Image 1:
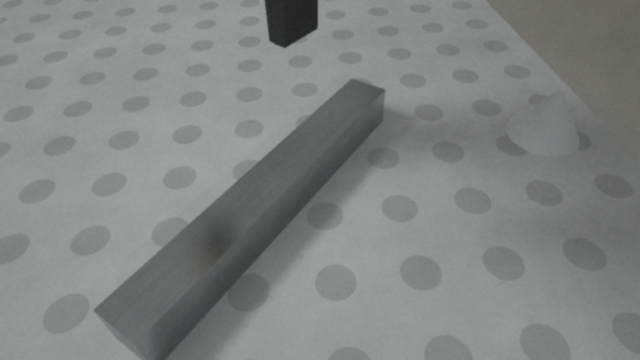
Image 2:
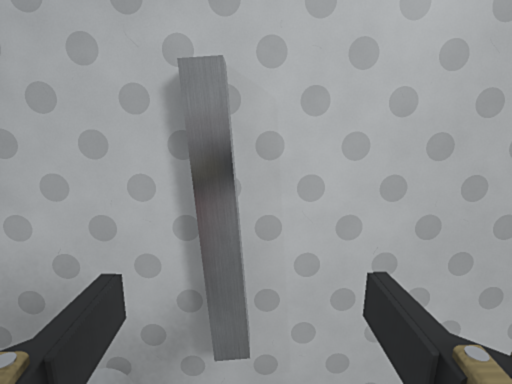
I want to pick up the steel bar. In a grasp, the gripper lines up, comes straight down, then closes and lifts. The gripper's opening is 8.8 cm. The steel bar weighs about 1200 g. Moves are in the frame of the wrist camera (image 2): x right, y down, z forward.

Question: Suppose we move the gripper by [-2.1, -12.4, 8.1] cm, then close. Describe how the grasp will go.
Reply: It swings in the fingers, since they grip too far from its center of mass.

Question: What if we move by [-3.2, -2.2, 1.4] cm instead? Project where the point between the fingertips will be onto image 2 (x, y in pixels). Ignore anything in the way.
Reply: [171, 231]

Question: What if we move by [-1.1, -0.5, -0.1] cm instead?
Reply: [214, 283]

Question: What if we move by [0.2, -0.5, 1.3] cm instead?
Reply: [250, 272]

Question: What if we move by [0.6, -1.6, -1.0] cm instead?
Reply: [263, 257]

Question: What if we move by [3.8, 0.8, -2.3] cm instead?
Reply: [373, 352]

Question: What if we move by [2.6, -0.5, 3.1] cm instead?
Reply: [302, 261]

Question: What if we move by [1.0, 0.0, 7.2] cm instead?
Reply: [265, 254]

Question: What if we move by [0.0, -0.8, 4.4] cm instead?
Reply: [248, 249]
